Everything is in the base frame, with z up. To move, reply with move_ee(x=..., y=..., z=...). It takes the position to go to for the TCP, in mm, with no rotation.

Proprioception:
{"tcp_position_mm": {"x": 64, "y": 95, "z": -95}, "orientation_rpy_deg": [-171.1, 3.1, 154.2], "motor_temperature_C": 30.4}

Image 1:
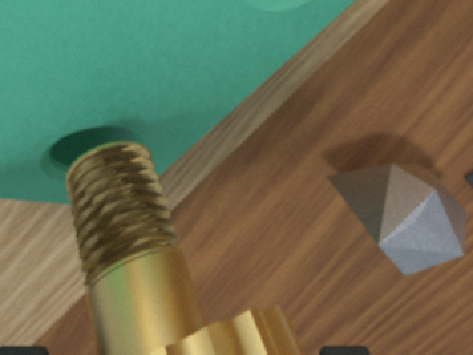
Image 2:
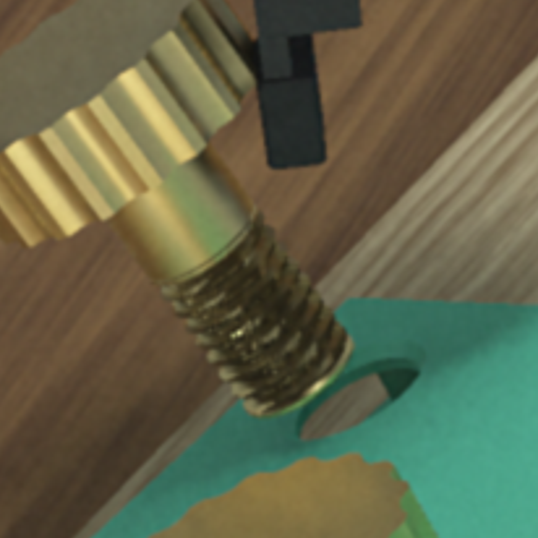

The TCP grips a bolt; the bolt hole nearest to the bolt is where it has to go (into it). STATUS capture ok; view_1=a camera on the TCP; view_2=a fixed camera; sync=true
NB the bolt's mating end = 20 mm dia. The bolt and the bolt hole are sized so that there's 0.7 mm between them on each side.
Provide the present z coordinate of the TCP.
-95 mm
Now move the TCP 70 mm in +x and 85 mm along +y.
move_ee(x=134, y=180, z=-95)
